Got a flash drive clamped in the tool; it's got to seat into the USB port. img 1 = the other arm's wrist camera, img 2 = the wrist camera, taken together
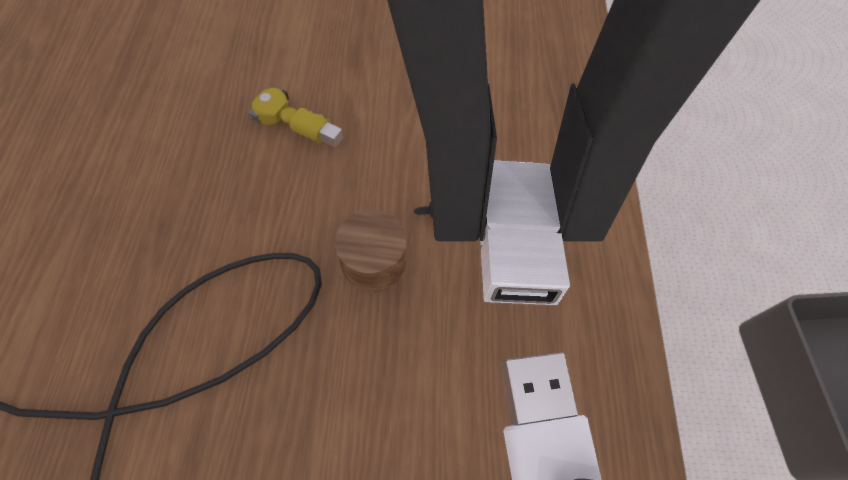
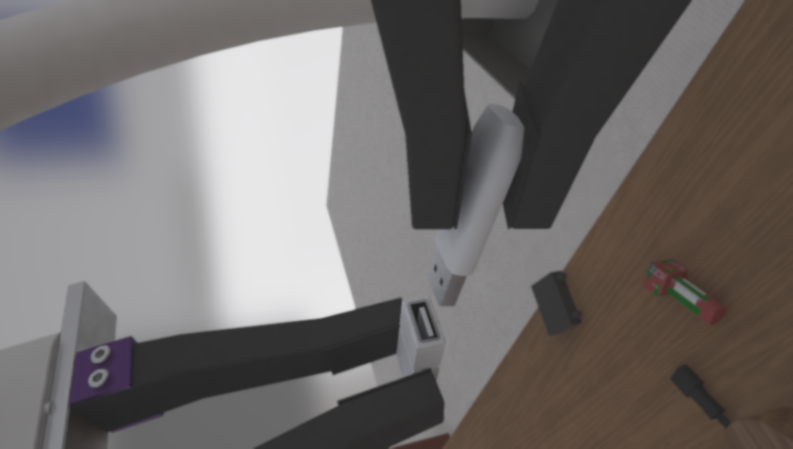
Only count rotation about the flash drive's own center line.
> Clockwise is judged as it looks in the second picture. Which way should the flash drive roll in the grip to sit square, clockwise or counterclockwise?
clockwise
